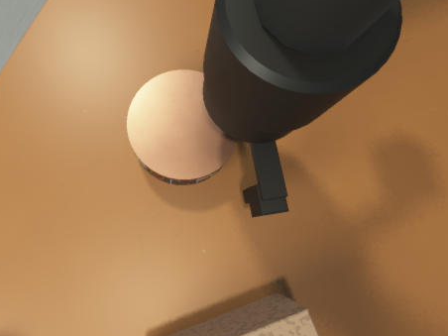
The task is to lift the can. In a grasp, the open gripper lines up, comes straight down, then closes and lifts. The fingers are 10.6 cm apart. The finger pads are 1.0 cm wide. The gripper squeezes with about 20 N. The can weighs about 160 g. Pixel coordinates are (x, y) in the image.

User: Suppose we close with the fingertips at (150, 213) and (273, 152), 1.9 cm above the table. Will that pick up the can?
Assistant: No.
